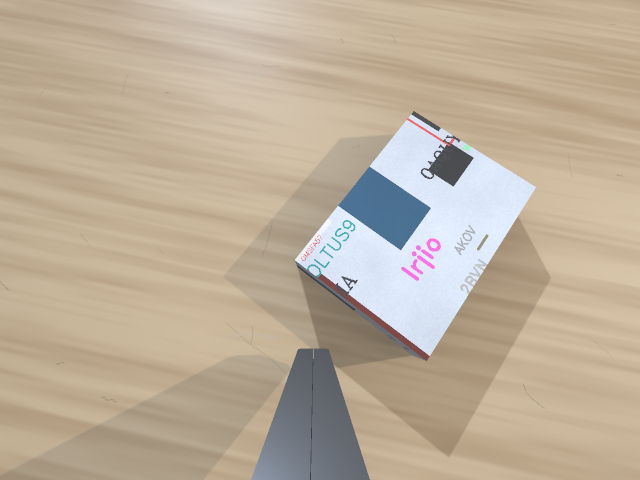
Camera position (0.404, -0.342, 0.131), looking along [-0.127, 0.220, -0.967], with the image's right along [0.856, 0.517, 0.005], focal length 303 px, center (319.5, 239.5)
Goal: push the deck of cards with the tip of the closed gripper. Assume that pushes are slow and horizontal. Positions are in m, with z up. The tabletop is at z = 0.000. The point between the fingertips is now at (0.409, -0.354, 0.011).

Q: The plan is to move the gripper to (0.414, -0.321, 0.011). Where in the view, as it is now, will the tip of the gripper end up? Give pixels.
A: (368, 284)

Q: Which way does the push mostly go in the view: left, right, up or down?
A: up

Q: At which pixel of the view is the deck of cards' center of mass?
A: (413, 228)

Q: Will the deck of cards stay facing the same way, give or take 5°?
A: Yes.
